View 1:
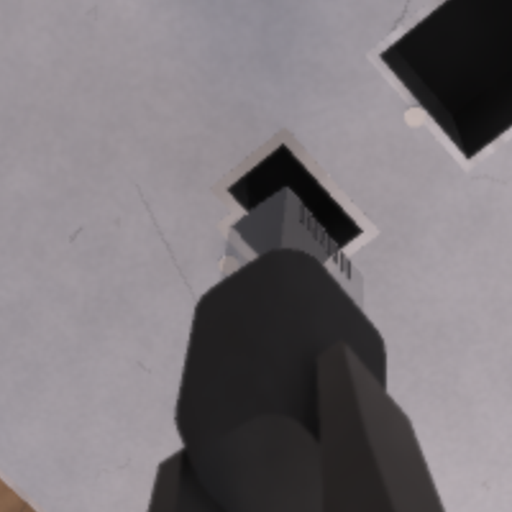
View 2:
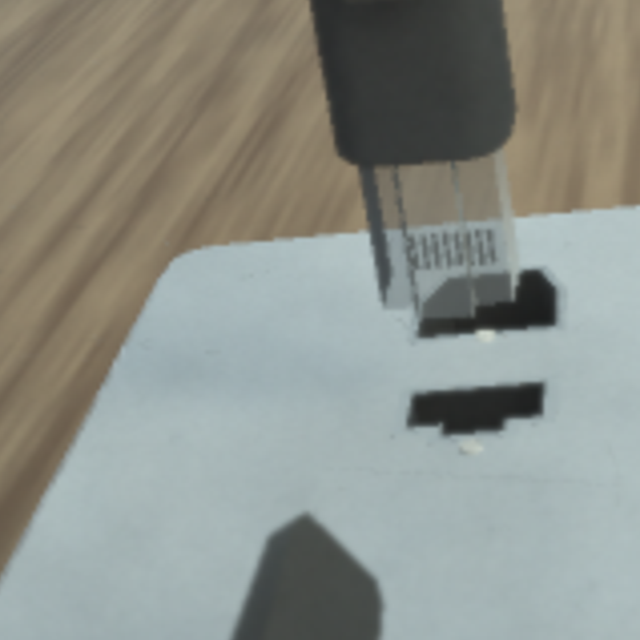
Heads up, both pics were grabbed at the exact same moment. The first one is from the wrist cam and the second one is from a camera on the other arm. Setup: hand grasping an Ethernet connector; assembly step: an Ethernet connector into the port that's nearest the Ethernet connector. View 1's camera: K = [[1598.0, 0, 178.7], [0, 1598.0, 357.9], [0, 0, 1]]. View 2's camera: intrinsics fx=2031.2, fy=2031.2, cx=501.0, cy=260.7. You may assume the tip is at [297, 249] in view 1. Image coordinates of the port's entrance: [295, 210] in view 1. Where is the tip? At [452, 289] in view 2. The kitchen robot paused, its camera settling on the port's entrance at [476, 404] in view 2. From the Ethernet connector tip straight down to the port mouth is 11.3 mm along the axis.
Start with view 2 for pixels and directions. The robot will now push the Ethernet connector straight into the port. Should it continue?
Not yet. Tilt the Ethernet connector's rear end 6° further from the camera, pivoting on its tip. Roll it 3° anticlockwise, as seen from its rear end. Shift the Ethernet connector 0.7 mm to the right. Then slide it straight in.
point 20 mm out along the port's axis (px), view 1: [303, 299]
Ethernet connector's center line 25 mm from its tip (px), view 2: [411, 25]
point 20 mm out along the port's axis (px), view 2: [448, 198]
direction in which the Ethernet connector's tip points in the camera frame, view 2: [0.13, 0.88, 0.46]
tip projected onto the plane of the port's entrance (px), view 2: [468, 403]
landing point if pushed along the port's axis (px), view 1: [293, 202]
